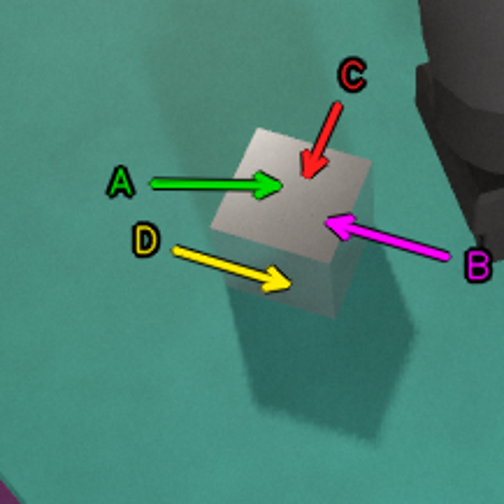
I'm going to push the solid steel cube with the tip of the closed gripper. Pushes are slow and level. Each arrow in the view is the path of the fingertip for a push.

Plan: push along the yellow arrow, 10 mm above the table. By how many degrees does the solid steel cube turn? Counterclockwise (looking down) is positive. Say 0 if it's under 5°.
49
